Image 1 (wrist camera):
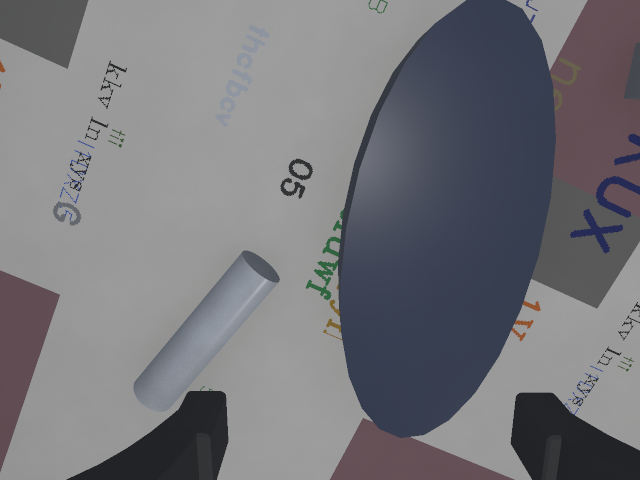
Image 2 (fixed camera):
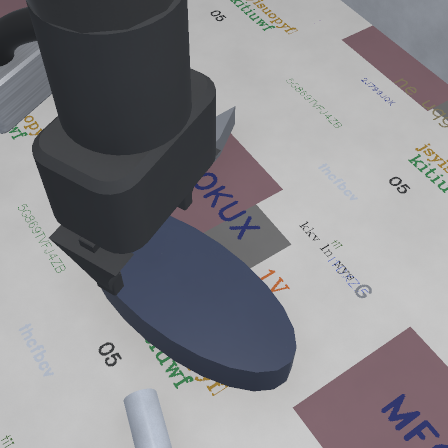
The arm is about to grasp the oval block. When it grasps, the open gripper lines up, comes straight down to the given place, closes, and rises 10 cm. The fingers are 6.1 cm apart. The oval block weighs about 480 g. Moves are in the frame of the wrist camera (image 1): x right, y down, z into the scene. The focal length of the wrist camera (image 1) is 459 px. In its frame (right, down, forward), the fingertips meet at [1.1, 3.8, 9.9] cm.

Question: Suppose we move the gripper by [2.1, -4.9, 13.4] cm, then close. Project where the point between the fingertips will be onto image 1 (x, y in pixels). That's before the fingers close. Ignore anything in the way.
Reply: [382, 218]

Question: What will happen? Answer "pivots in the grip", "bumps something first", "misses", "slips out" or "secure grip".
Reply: bumps something first
